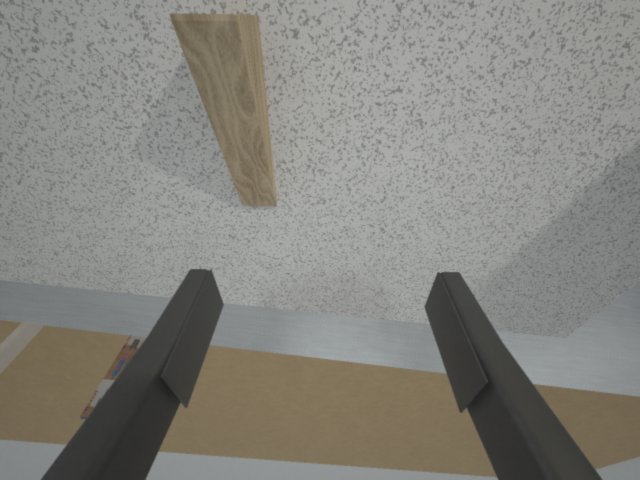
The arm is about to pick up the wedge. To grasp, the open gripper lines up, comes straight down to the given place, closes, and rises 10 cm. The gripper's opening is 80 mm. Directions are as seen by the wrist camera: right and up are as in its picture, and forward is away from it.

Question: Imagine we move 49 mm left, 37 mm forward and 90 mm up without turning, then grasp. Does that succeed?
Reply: Yes.

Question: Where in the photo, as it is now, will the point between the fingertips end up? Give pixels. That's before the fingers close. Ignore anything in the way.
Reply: (226, 100)
